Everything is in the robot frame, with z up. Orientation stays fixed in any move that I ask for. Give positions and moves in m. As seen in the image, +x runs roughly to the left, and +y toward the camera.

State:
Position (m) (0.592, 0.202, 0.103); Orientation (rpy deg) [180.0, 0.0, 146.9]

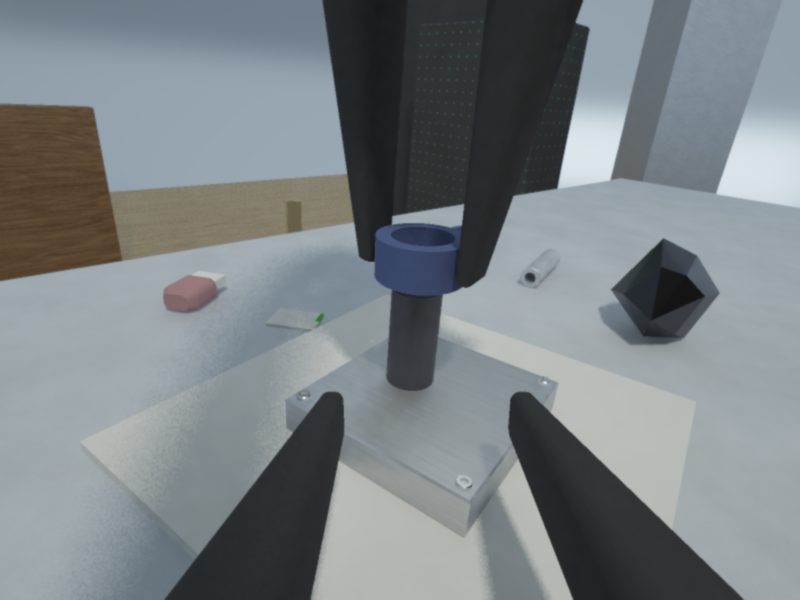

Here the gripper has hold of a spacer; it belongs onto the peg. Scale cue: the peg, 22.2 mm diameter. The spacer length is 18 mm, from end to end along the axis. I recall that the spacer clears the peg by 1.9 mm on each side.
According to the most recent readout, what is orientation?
[180.0, 0.0, 146.9]
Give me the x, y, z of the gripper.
(0.592, 0.202, 0.103)
